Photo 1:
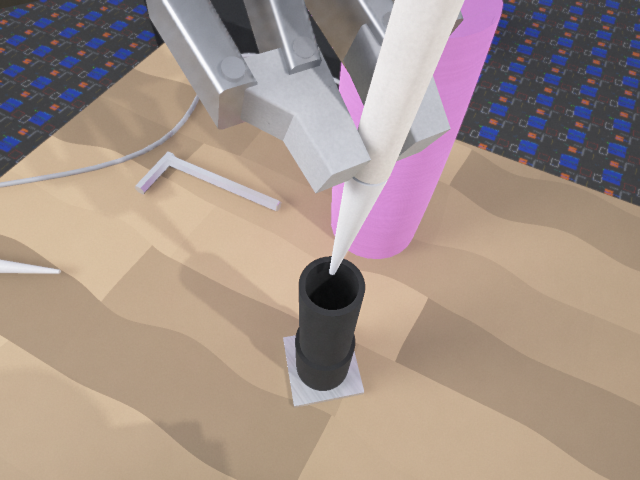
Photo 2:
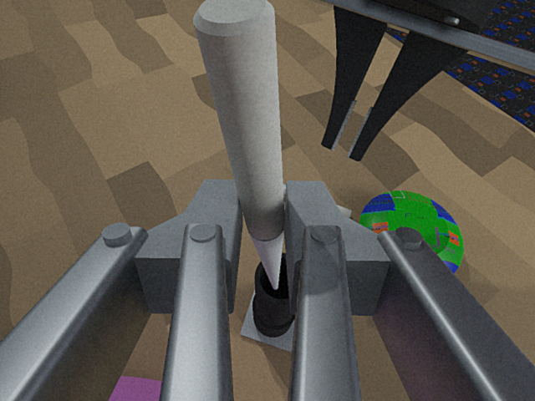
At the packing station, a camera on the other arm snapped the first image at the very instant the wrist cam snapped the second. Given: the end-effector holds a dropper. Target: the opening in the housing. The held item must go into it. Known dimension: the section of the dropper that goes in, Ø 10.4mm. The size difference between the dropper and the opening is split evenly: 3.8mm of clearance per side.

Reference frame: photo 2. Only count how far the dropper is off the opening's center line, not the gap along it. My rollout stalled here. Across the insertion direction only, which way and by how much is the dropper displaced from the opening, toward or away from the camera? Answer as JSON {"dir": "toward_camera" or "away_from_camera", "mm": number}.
{"dir": "toward_camera", "mm": 4}
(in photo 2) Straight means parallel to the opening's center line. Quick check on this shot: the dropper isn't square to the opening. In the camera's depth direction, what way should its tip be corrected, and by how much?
Away from the camera, 2°
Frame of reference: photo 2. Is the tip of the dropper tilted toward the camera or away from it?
toward
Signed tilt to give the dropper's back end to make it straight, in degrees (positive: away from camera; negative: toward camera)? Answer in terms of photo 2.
-2°
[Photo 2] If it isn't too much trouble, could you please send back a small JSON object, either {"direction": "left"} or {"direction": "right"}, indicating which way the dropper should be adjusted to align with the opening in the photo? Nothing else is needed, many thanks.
{"direction": "right"}
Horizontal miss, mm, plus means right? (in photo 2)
-2 mm
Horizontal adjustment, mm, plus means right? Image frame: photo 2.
2 mm
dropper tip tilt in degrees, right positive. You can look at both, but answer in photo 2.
6
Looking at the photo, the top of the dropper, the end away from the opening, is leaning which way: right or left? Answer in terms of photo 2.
left
